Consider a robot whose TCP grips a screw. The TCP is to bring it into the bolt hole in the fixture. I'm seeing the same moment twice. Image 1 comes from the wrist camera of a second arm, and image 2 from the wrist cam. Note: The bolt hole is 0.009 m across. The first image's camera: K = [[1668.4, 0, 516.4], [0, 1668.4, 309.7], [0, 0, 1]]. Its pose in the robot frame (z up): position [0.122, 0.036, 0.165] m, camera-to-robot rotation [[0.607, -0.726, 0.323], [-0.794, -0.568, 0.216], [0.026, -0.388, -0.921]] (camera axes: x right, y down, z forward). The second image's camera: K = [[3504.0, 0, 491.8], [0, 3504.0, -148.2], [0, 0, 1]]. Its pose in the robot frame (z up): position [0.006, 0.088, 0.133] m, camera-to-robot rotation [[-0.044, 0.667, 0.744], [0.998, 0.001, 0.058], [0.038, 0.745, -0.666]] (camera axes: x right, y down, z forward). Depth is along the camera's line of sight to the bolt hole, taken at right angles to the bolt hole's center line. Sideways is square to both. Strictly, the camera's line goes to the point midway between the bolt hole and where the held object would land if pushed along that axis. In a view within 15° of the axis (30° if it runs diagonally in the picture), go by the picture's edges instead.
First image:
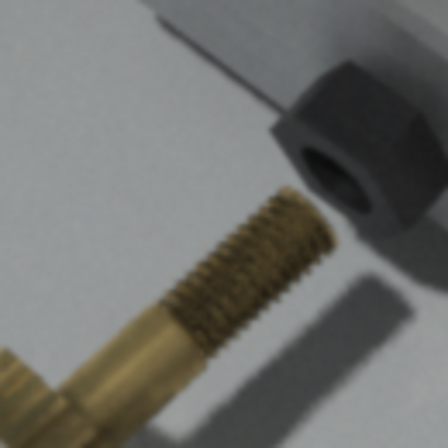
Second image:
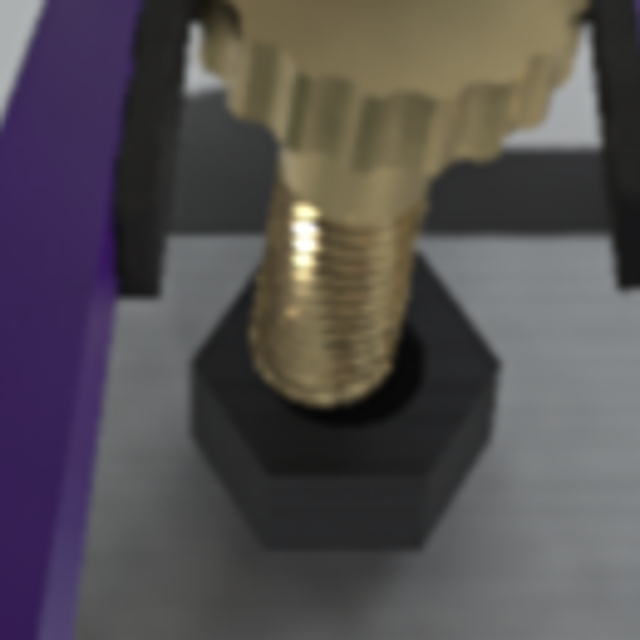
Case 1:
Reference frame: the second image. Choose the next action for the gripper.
Tilt the screw's rear end 4 deg left, pivoting on its tip. Shift the screw 1.5 mm right and 2.5 mm away from the camera. Then slide it straight in.
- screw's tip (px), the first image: [311, 216]
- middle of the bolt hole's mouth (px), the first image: [336, 180]
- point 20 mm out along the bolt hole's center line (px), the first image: [192, 331]
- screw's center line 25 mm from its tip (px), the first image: [107, 400]
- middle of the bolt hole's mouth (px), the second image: [346, 360]
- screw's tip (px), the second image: [321, 345]
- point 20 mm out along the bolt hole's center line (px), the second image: [360, 146]
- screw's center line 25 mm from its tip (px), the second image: [375, 60]
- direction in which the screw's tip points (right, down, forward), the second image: [-0.14, 0.67, 0.73]
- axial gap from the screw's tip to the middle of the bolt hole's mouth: 5.1 mm
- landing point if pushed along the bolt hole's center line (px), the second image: [318, 396]
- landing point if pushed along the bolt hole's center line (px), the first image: [347, 178]

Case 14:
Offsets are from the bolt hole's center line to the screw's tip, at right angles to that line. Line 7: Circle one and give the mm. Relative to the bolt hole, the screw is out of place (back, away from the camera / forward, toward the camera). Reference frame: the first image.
Forward, toward the camera, 2.8 mm

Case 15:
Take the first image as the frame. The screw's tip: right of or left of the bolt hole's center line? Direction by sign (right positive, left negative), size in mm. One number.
0.6

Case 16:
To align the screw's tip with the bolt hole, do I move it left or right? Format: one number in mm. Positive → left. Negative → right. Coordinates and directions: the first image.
0.6

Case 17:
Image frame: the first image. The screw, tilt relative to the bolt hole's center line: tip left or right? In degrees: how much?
right, 4 deg

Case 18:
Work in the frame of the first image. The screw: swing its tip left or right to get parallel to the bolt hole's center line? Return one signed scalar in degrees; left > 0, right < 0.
4
